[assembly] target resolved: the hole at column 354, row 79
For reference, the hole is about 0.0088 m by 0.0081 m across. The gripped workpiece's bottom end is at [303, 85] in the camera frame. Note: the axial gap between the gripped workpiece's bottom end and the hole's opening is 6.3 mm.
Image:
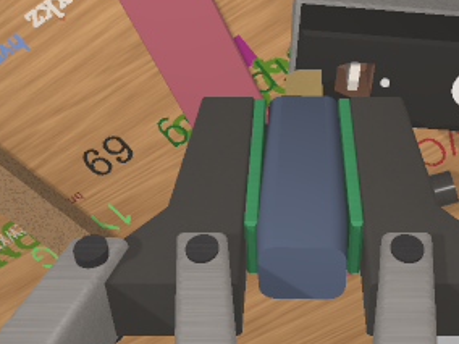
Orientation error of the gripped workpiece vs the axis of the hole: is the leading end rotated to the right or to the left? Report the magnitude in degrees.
right, 0.1 deg
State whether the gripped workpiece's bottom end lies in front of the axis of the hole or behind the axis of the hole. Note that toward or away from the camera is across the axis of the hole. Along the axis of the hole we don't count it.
in front
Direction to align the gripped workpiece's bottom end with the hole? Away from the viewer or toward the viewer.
away
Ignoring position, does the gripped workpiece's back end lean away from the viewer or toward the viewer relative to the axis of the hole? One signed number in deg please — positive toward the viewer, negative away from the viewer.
+0.1
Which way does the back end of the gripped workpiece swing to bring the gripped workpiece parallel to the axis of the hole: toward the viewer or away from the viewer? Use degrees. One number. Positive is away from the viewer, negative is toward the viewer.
+0.1
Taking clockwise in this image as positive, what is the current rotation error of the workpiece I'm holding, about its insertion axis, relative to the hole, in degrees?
-4.8°
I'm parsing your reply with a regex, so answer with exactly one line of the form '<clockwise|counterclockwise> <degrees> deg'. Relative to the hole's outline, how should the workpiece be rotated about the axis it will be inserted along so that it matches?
clockwise 4.8 deg
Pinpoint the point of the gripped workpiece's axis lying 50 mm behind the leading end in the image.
[302, 267]
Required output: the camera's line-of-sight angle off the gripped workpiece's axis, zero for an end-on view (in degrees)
31.0 deg
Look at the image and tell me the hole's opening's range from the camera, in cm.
14.6 cm
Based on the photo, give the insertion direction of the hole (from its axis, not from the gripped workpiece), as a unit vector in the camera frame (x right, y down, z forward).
[0.01, -0.44, 0.90]
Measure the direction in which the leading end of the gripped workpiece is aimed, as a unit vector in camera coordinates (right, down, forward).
[0.02, -0.44, 0.90]
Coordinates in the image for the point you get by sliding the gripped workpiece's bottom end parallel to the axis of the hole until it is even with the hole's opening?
[303, 70]
